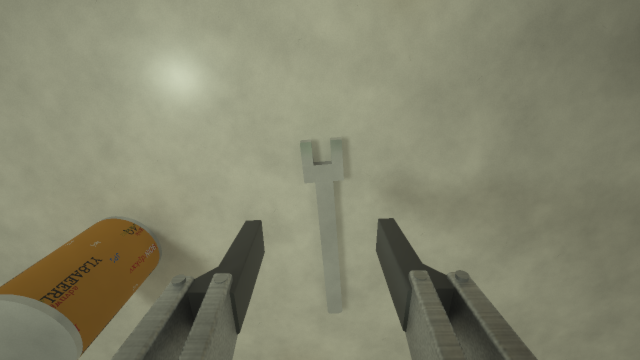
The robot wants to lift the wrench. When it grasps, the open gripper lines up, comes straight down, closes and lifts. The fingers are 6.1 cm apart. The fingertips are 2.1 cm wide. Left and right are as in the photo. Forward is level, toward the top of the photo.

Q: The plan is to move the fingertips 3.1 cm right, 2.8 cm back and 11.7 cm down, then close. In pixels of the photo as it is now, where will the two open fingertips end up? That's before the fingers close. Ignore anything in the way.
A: (319, 194) and (381, 193)

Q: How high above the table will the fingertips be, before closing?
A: 0.3 cm

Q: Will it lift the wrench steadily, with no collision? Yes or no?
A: No
